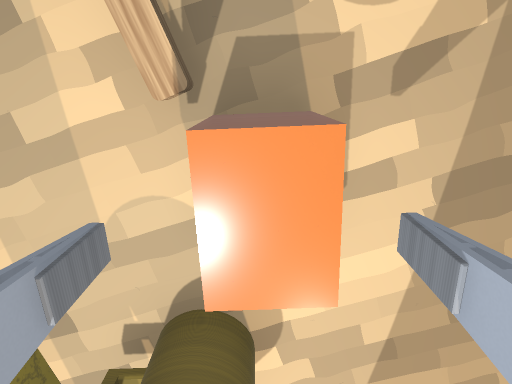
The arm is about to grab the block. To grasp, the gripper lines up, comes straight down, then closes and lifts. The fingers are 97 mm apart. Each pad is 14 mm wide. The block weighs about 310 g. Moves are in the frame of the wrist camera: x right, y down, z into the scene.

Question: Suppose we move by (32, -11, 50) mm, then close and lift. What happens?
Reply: A finger hits the block on the way in.

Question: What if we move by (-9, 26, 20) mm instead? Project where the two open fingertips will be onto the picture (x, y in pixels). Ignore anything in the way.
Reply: (109, 299) and (353, 291)

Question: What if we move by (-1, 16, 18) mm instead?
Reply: (127, 273) and (374, 266)

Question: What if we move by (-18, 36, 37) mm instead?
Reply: (106, 307) and (321, 301)
